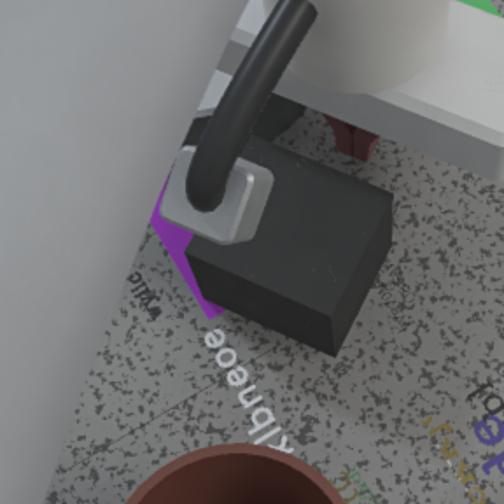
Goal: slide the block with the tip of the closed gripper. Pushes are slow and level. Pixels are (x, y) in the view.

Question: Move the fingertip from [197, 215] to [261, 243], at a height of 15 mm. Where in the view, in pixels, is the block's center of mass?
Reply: [294, 248]

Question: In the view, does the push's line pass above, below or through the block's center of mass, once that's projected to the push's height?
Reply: Through it

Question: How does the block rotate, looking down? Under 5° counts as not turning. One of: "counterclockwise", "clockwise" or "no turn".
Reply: no turn
